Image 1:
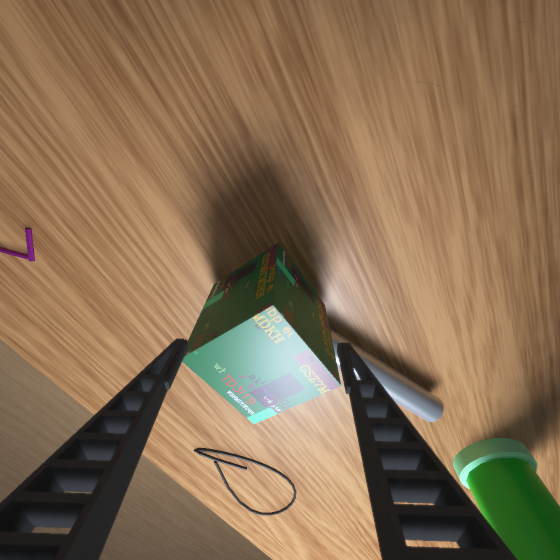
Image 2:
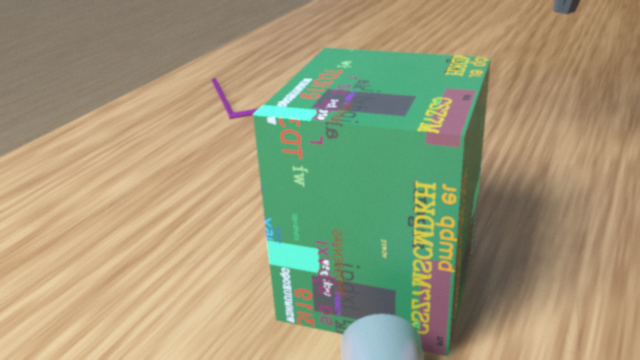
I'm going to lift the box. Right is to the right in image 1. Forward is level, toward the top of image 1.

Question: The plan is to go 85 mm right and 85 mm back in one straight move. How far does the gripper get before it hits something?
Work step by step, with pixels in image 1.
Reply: Path of the gripper's tip: [262, 344] to [406, 453]
Height above the table: 117 mm to 117 mm
Nothing is in the way.
Answer: All the way
